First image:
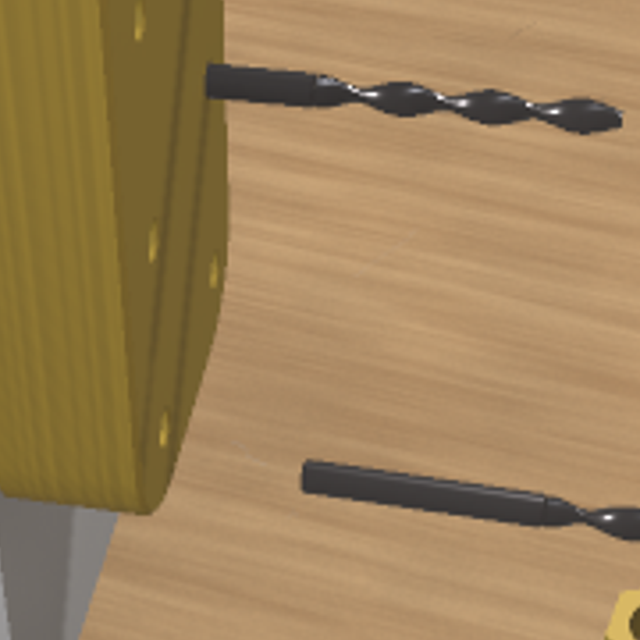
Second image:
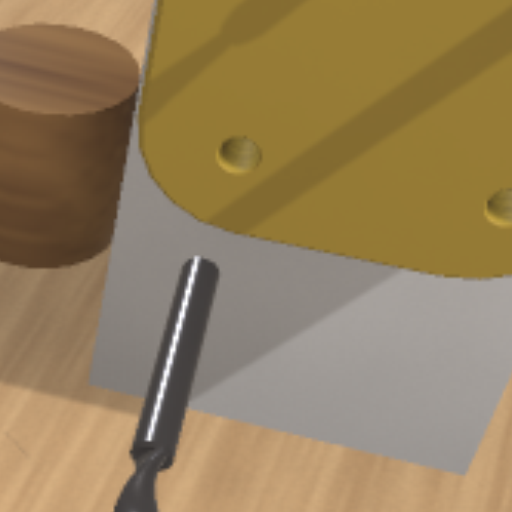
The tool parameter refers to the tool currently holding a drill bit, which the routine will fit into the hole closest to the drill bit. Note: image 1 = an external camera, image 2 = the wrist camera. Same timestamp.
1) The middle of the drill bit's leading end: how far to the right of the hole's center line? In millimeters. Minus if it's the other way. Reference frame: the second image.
-0.7
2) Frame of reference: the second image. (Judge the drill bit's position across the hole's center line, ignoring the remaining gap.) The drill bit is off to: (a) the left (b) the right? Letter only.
a
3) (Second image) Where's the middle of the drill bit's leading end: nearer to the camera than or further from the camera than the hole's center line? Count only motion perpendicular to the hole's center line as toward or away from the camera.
further
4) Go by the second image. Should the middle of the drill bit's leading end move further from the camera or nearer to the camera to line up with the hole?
nearer
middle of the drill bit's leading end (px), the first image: (302, 475)
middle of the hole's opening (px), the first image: (165, 427)
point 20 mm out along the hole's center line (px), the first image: (351, 450)
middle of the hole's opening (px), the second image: (238, 155)
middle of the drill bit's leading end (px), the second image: (200, 270)
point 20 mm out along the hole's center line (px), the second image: (208, 272)
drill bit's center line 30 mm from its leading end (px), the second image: (141, 496)
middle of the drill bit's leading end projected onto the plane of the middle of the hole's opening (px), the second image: (223, 184)
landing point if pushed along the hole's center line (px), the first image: (165, 457)
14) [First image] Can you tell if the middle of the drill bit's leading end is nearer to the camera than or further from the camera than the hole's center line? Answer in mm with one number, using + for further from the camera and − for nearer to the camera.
2.2
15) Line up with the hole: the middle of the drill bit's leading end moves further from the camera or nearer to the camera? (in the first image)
nearer
